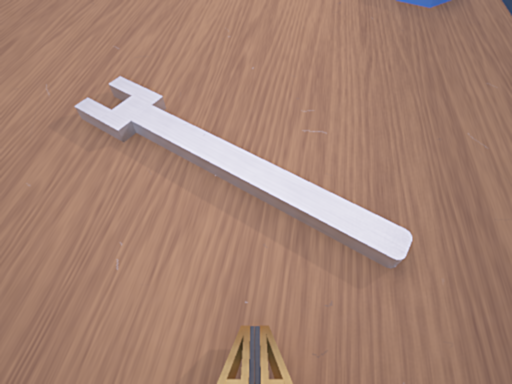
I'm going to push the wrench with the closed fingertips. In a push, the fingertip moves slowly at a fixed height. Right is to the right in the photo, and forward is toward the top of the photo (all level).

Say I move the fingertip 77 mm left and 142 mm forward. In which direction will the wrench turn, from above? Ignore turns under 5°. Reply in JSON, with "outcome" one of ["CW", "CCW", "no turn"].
{"outcome": "CW"}

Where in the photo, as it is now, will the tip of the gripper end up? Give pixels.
[136, 96]

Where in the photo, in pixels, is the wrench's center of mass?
[211, 153]

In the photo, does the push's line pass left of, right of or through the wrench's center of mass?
Left of it
